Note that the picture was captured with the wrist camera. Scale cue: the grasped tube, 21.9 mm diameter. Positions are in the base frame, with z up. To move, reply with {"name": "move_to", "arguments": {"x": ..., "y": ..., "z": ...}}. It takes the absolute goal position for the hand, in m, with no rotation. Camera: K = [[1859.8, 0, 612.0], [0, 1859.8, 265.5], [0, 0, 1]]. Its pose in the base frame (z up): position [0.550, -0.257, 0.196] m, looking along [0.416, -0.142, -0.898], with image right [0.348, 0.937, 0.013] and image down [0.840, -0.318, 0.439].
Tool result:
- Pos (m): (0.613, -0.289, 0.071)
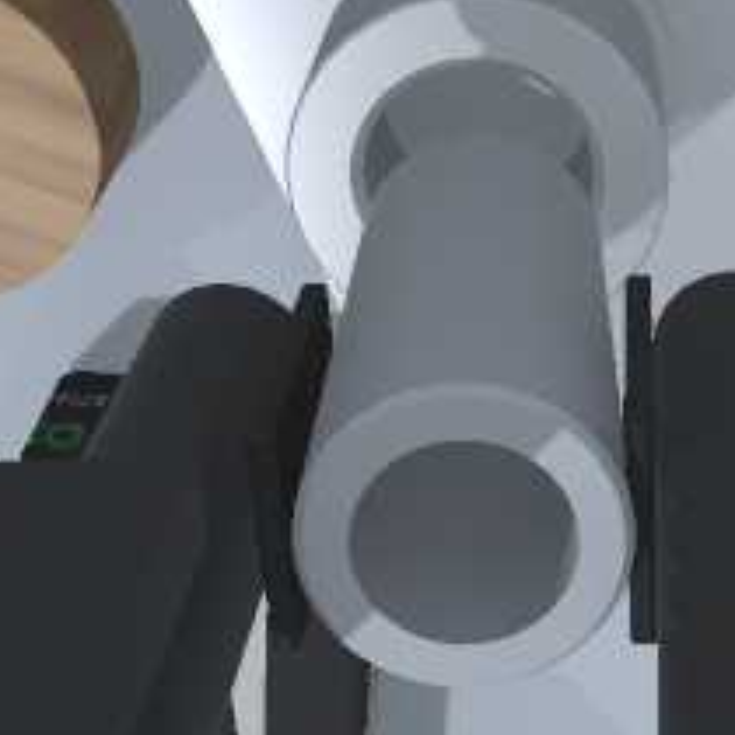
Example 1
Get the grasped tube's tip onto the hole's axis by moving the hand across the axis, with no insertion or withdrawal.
{"name": "move_to", "arguments": {"x": 0.610, "y": -0.289, "z": 0.071}}
